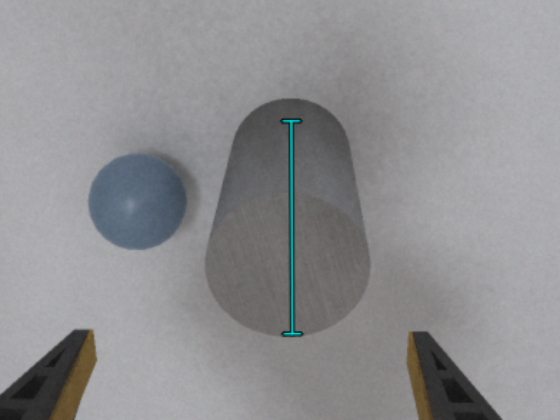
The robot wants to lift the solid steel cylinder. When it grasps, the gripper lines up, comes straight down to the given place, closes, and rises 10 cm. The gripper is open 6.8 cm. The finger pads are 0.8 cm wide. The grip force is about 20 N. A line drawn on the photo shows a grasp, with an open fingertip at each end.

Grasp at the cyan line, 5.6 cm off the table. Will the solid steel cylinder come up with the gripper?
Yes
